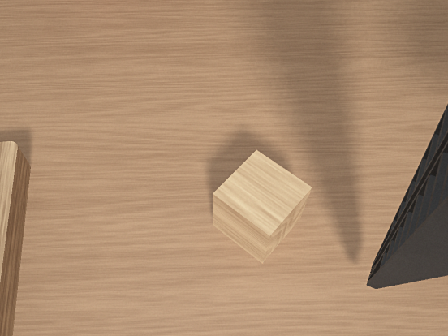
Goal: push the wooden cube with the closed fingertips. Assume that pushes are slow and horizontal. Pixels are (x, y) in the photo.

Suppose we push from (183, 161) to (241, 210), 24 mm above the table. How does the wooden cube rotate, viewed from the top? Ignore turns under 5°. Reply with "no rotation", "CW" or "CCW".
CCW
